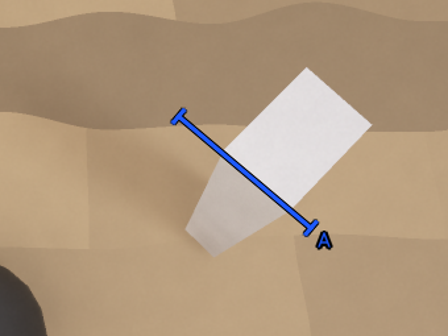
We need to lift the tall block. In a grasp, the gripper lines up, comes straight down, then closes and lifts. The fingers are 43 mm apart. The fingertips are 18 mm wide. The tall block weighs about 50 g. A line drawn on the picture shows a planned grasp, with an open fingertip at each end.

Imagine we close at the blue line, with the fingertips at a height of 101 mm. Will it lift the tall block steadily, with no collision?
Yes
